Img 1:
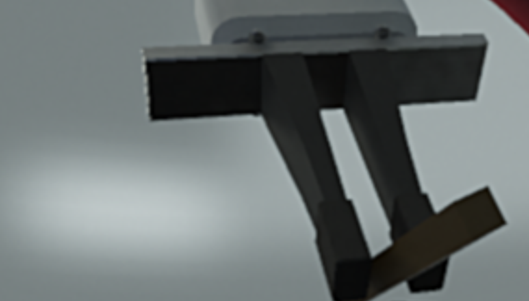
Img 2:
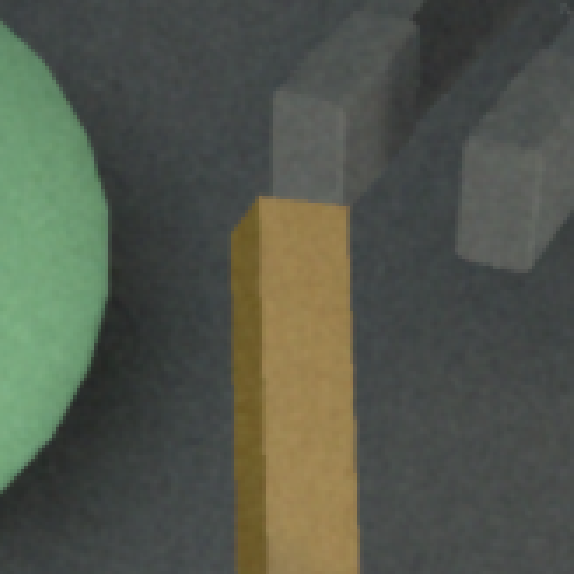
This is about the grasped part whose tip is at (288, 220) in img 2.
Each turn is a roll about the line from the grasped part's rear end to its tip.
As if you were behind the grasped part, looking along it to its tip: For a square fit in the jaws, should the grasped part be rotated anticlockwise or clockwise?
Anticlockwise

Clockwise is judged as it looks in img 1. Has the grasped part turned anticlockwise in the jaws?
Yes

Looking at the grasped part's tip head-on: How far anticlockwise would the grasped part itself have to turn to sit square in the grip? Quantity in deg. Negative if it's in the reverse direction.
-19
